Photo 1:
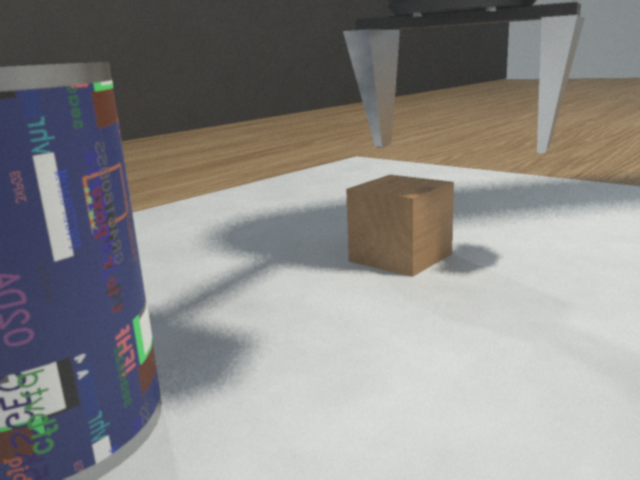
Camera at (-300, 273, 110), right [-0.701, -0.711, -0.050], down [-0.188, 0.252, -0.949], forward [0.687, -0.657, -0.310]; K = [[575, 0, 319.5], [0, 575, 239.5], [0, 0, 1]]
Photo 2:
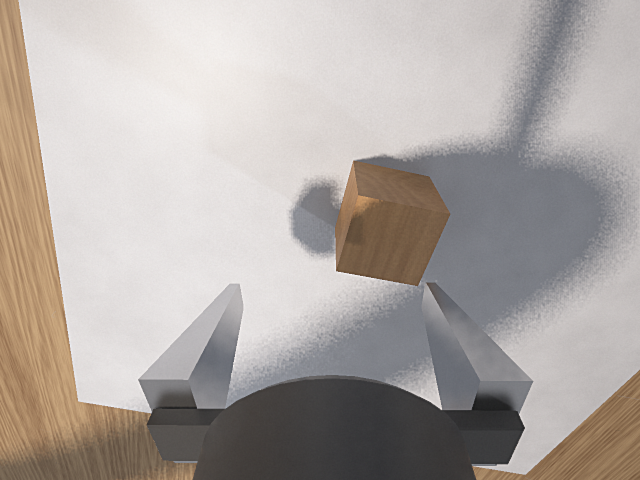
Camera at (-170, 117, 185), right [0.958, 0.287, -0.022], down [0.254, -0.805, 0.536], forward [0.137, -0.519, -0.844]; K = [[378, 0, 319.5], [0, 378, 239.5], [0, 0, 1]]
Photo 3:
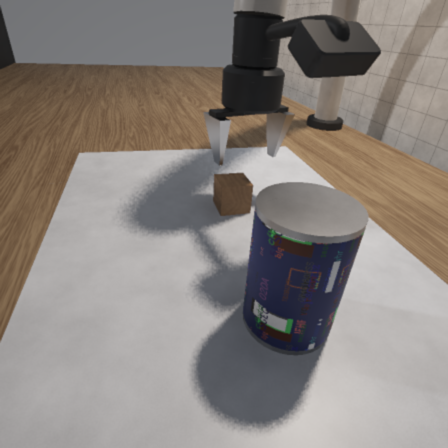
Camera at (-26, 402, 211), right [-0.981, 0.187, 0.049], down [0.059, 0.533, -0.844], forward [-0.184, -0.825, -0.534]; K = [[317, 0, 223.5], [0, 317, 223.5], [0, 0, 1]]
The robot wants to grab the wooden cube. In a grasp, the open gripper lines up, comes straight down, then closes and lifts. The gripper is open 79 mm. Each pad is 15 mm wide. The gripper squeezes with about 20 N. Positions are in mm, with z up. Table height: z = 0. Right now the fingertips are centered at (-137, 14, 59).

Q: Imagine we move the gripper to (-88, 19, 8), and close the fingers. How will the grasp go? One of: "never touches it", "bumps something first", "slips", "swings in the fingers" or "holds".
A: bumps something first
